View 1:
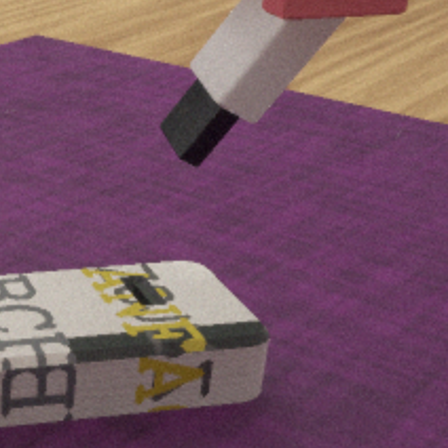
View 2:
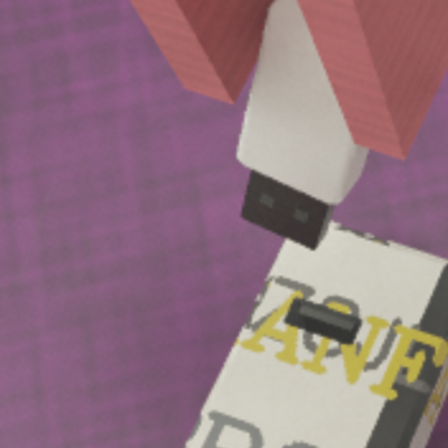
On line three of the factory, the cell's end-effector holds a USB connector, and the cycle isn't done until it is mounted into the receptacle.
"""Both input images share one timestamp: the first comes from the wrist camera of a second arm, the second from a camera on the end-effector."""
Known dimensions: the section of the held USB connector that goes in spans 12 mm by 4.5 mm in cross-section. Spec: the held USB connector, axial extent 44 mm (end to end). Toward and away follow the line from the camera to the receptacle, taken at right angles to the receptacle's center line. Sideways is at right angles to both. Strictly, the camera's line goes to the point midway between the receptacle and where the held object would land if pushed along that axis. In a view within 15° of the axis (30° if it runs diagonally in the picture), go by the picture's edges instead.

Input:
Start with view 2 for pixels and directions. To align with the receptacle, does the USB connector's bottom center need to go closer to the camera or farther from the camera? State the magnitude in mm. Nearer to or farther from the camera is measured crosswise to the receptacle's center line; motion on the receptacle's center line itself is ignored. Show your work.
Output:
View 2: bottom at (283, 226), receptacle at (323, 321)
View 1: bottom at (177, 147), receptacle at (142, 290)
Let g be the gap along the axis, d the offset away from view 2's camera, and s the offset to the right in view 2
s ≈ 2.4 mm
In view 2 it looks 15.0 mm out along the axis: 0.38 g + 0.93 d - 0.01 s = 15.0
In view 1 it looks 26.6 mm out along the axis: 0.9 g + 0.43 d - 0.1 s = 26.6
Solving: g = 27.5 mm, d = 4.9 mm
So: closer, 4.9 mm
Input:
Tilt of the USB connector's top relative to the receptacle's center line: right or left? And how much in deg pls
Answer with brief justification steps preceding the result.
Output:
Bottom at (283, 226)
20 mm back along its center line: (310, 125)
If it were straight, that would be at (248, 168)
The difference has a component of 76.5 px right
At about 7.51 px/mm, that's 76.5 / 7.51 = 10.2 mm
Its top leans asin(10.2 / 20) = 31° that way, so its bottom points left
So: right, 31°
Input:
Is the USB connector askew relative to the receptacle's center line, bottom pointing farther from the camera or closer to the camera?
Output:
closer
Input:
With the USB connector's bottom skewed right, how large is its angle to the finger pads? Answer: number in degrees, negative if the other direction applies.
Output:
-11
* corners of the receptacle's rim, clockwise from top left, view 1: (117, 276), (143, 274), (168, 304), (141, 306)
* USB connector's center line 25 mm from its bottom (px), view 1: (270, 34)
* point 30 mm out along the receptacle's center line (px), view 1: (158, 140)
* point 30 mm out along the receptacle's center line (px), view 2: (280, 254)
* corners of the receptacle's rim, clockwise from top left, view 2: (294, 295), (364, 319), (351, 347), (281, 322)
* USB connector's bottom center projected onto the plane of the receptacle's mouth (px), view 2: (321, 290)
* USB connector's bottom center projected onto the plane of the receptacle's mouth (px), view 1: (161, 282)
